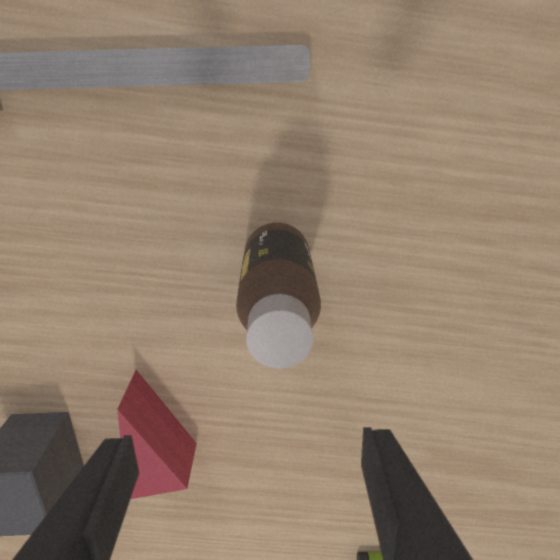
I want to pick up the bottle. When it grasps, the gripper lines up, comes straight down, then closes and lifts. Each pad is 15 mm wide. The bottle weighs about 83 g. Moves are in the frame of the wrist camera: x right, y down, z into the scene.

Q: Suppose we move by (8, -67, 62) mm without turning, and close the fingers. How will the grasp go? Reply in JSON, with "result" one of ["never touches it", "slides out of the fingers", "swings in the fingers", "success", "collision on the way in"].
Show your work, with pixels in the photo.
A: Open fingertips: (200, 244) and (354, 239)
Their height above the table: 80 mm
Way in: clear.
Between the pads: nothing. They close 11 mm to the side of it.
Answer: {"result": "never touches it"}

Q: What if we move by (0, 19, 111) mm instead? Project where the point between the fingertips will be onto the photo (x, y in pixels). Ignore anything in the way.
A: (263, 408)

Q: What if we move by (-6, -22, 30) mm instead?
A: (239, 357)

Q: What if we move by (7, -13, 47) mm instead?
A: (273, 371)

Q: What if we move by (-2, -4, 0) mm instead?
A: (242, 437)

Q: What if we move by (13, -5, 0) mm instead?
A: (294, 431)

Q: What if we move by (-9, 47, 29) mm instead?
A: (230, 549)

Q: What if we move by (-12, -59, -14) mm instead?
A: (201, 249)

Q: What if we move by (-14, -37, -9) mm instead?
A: (197, 327)
